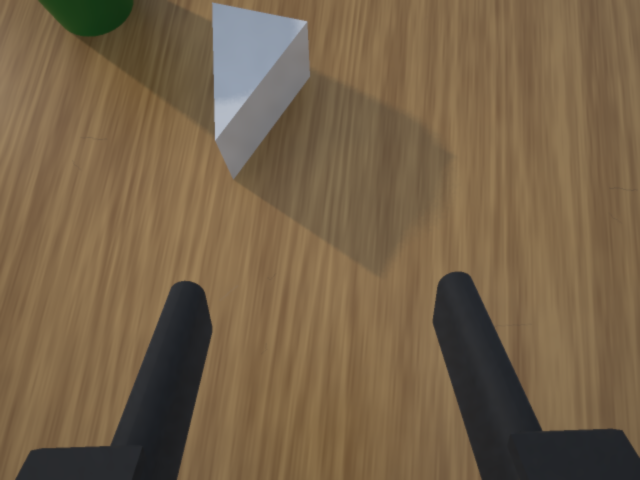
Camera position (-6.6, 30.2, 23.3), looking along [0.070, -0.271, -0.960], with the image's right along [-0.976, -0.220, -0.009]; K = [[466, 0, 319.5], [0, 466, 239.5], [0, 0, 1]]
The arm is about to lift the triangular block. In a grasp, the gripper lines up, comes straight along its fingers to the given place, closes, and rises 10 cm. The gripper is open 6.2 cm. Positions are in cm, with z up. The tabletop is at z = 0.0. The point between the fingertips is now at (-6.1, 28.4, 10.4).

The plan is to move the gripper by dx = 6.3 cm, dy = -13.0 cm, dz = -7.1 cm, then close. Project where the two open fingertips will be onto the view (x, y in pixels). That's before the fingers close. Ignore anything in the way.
(197, 51) and (318, 47)

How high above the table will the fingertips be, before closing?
3.3 cm

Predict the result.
It's held firmly, and lifts cleanly.

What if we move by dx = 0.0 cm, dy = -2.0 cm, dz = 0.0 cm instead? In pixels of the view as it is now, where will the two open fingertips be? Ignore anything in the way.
(230, 238) and (444, 230)

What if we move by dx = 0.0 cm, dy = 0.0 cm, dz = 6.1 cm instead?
(115, 250) and (524, 236)

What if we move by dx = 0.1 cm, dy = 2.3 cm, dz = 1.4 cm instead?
(163, 391) and (427, 382)

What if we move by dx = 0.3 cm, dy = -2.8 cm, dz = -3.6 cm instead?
(246, 244) and (415, 238)

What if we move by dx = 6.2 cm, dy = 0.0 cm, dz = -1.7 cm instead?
(37, 272) and (230, 265)

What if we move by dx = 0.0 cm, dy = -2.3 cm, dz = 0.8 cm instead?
(226, 219) and (453, 212)

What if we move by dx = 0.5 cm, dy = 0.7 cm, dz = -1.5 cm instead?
(198, 333) and (401, 326)

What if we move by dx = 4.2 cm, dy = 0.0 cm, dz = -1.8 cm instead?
(96, 286) and (289, 279)
